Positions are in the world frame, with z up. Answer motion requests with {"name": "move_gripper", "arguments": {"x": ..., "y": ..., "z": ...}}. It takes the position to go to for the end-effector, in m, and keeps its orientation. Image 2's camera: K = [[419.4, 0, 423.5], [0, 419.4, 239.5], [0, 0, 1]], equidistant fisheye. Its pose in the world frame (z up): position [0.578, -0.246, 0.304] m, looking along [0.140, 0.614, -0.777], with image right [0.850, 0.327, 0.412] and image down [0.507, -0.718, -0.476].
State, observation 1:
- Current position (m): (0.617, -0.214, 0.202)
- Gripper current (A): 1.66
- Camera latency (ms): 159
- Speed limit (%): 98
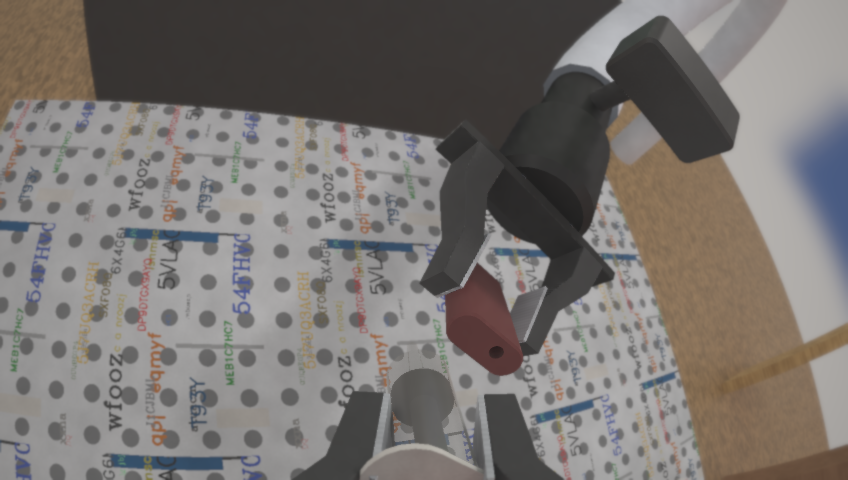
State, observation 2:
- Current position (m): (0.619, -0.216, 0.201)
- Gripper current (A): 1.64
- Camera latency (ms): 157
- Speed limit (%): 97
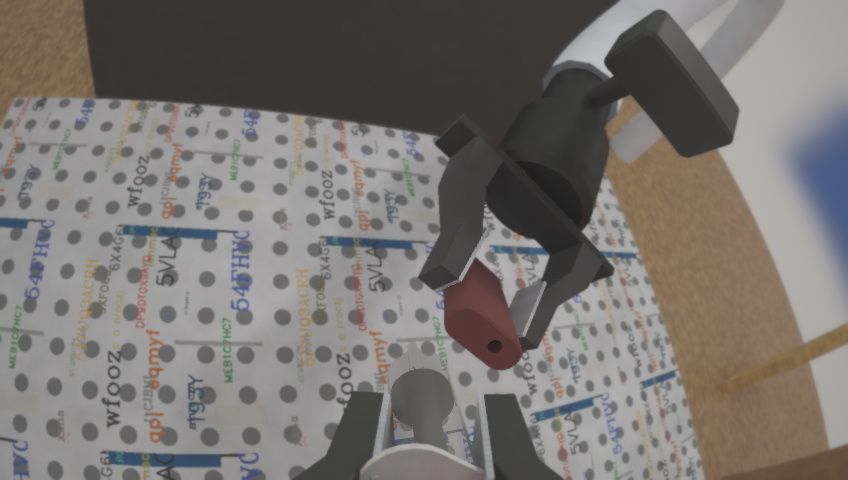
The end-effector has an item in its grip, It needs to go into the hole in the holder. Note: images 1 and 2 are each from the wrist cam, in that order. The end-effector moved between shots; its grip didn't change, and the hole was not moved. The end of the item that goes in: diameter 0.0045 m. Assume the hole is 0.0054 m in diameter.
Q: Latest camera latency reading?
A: 157 ms

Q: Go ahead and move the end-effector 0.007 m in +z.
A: {"name": "move_gripper", "arguments": {"x": 0.619, "y": -0.216, "z": 0.208}}

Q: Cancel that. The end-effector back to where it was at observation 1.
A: {"name": "move_gripper", "arguments": {"x": 0.617, "y": -0.214, "z": 0.202}}
